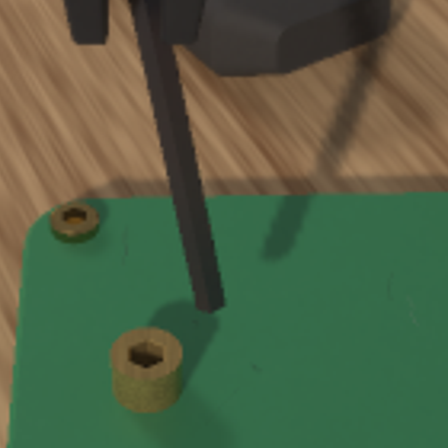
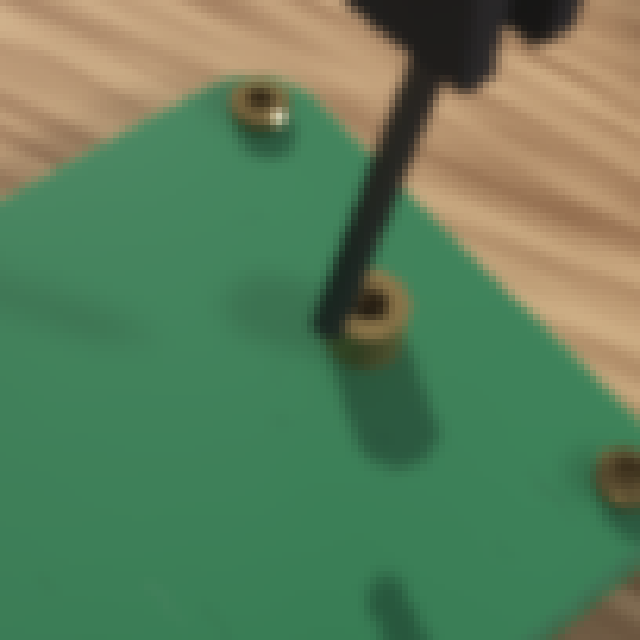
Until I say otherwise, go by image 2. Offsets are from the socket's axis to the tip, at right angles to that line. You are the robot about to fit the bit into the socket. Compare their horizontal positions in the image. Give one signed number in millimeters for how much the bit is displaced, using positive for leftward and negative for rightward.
+2.9 mm

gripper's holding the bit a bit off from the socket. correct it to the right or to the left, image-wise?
to the right

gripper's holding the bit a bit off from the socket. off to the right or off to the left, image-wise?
to the left

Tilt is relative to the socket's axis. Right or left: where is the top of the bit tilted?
right

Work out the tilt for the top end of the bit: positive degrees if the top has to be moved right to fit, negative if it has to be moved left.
-9°

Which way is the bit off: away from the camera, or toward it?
toward

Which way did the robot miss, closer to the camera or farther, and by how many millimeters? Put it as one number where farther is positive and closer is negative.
-5.7 mm

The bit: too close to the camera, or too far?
Too close

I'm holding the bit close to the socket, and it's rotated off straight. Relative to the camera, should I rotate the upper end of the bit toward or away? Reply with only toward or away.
toward

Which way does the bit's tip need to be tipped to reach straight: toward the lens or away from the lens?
Away from the lens, by 5°.

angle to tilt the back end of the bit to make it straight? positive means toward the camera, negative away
+5°
